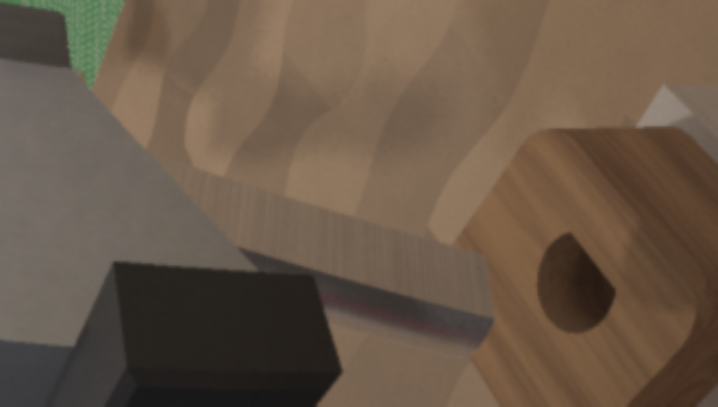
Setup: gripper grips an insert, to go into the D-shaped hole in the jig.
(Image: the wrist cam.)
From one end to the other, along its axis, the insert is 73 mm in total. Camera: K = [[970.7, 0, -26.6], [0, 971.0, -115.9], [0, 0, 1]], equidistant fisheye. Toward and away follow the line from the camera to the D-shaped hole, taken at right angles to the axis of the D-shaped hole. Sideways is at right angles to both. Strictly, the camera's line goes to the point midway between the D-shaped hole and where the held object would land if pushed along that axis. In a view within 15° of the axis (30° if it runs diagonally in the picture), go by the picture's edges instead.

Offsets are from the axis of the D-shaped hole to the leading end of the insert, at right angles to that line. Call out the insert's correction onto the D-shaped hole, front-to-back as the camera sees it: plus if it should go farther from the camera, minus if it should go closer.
-1 mm
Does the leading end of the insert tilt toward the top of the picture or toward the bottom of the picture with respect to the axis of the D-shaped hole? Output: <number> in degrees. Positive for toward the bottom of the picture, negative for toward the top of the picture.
21
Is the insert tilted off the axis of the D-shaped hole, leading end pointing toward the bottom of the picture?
yes
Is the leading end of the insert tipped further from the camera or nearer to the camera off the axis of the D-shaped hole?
nearer
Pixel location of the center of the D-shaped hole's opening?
(575, 282)
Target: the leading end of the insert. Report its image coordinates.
(474, 306)
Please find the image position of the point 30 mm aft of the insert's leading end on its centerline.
(231, 236)
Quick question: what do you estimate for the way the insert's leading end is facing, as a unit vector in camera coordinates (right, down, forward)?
[0.93, 0.31, -0.18]
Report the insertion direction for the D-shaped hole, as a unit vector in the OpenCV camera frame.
[0.95, 0.15, 0.29]
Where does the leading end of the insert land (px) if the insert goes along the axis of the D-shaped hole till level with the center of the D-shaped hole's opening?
(570, 289)
